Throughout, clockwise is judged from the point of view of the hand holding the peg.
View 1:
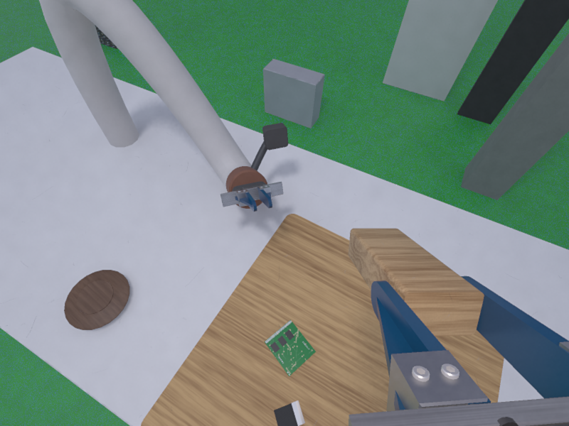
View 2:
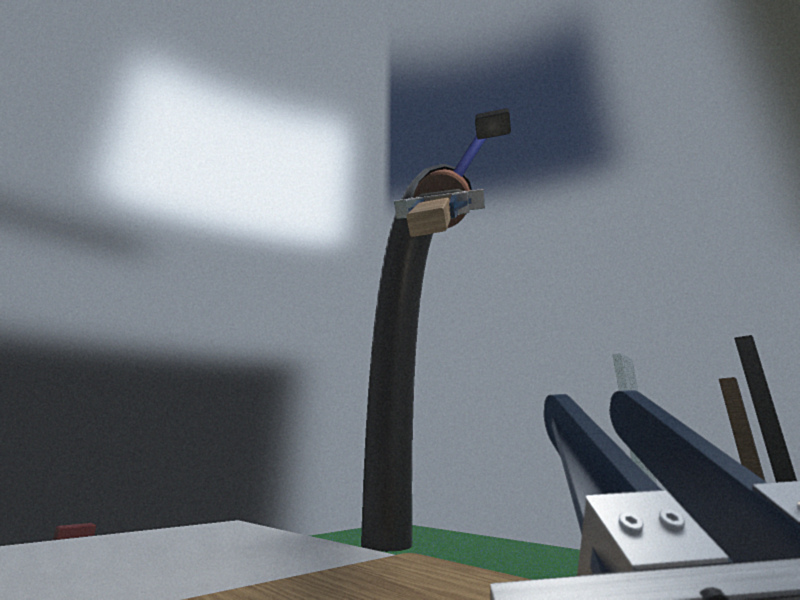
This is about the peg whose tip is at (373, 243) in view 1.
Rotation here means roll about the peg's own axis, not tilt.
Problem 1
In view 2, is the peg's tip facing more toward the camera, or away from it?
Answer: Toward

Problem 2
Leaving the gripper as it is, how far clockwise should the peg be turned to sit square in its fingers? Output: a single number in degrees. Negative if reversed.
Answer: -3
